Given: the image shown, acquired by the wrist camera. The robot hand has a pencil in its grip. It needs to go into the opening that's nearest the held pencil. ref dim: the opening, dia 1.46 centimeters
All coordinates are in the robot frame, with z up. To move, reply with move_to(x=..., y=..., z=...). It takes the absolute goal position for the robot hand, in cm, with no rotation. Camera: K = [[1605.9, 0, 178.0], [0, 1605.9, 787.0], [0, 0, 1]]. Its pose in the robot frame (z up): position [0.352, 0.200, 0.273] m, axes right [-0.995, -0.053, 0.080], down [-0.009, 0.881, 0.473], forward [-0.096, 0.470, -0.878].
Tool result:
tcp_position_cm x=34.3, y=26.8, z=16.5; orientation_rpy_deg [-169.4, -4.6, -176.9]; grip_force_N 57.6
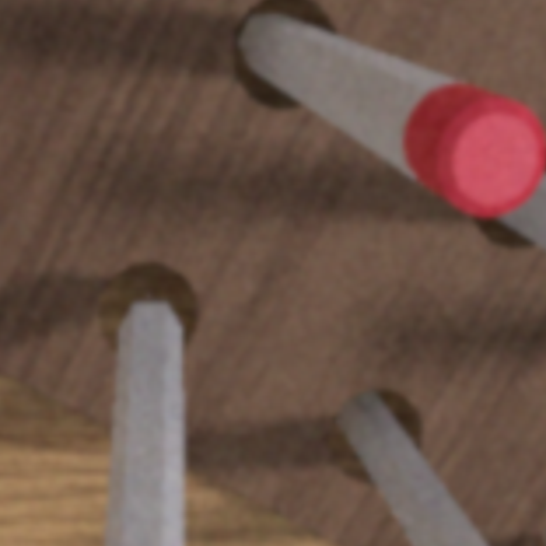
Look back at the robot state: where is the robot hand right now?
x=34.3, y=26.8, z=16.5

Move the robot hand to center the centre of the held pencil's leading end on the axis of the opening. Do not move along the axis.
move_to(x=34.3, y=27.3, z=16.5)

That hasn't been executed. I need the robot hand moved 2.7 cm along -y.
move_to(x=34.3, y=24.1, z=16.5)
